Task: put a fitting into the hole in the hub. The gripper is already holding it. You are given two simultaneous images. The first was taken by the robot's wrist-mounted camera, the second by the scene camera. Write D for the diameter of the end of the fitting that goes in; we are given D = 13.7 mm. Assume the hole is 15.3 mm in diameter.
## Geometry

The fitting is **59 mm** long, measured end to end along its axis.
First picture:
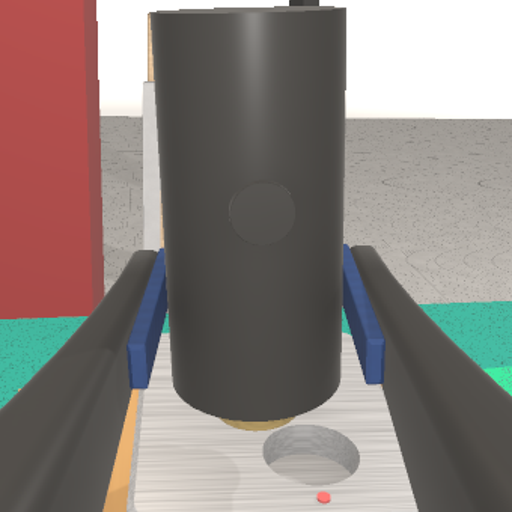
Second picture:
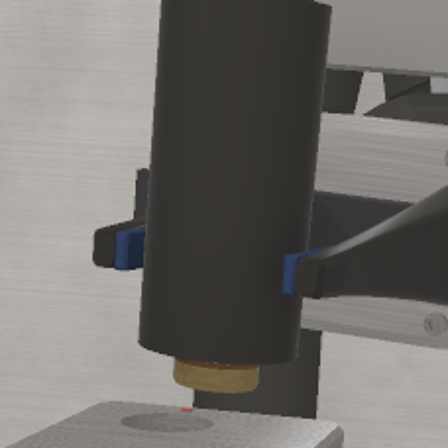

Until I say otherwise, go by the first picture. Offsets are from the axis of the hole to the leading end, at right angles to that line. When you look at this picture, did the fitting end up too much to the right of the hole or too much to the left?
left
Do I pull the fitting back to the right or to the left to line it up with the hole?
right
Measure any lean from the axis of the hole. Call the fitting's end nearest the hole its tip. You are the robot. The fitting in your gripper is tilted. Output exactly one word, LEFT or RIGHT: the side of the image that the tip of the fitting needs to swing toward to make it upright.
LEFT
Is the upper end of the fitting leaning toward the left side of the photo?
Yes
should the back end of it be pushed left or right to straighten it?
right
